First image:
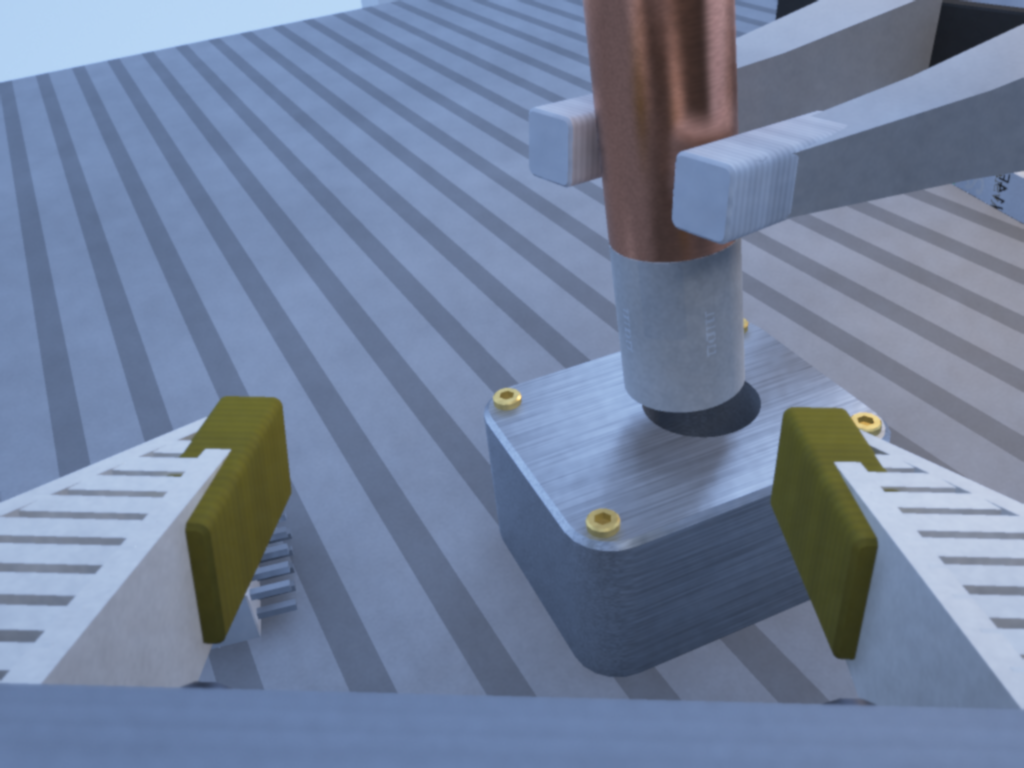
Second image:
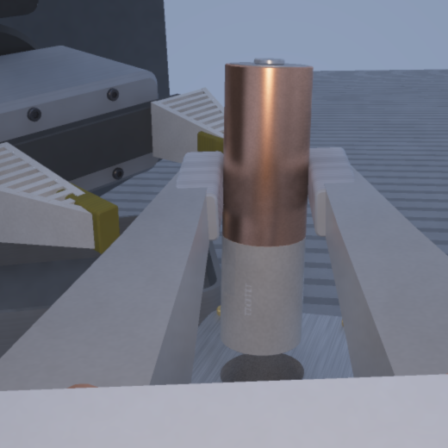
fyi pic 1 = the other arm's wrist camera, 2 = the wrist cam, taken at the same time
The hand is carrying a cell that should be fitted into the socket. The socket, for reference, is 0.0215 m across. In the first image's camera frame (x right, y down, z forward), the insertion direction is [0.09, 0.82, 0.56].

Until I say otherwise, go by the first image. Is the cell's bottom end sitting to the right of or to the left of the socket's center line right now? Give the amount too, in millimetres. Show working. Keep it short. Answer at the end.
Lower end at (683, 379), socket at (700, 401)
Gap along the axis ≈ 7.2 mm
Pushed straight in, it lands at (683, 412)
Its miss has a component of 16.9 px to the left
Scale that way ≈ 5.6 px/mm
Offset = 16.9 / 5.6 = 3.0 mm
Answer: 3.0 mm left
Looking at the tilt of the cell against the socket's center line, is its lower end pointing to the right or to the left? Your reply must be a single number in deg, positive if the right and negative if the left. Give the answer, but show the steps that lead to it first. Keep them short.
Lower end at (683, 379)
50 mm back along its center line: (664, 97)
If it were straight, that would be at (686, 97)
The difference has a component of 22.3 px to the left
At about 6.9 px/mm, that's 22.3 / 6.9 = 3.2 mm
Its tail end leans asin(3.2 / 50) = 4° that way, so its lower end points to the right
Answer: 4
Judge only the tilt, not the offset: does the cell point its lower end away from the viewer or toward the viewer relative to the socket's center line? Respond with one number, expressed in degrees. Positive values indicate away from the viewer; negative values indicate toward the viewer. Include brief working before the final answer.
Lower end at (683, 379)
50 mm back along its center line: (664, 97)
If it were straight, that would be at (686, 97)
The difference has a component of 2.1 px away from the viewer
At about 2.19 px/mm, that's 2.1 / 2.19 = 1.0 mm
Its tail end leans asin(1.0 / 50) = 1° that way, so its lower end points toward the viewer
Answer: -1
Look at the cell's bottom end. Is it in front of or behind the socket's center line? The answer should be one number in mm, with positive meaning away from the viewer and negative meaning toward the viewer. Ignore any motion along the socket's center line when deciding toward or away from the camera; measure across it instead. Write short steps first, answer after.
The first image: lower end at (683, 379), socket at (700, 401)
The second image: lower end at (260, 337), socket at (262, 372)
Let g be the gap along the axis, d the offset away from the first image's camera, and s the offset to the right in the first image
s ≈ -3.0 mm
In the first image it looks 3.7 mm out along the axis: 0.81 g + 0.58 d + 0.01 s = 3.7
In the second image it looks 8.6 mm out along the axis: 0.86 g - 0.39 d - 0.33 s = 8.6
Solving: g = 7.2 mm, d = -3.6 mm
Answer: -3.6
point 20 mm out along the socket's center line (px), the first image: (702, 306)
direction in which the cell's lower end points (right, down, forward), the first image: [0.15, 0.83, 0.53]
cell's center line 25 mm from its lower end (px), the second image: (263, 245)
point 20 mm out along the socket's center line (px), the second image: (259, 299)
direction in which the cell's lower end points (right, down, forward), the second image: [-0.03, 0.98, 0.21]
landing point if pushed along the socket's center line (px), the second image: (261, 362)
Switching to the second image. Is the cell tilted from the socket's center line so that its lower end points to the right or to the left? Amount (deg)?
4° left
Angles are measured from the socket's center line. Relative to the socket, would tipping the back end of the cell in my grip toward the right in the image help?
No
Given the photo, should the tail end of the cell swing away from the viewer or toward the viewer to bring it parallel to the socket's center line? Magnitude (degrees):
2° toward
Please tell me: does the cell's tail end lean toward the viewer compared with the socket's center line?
no
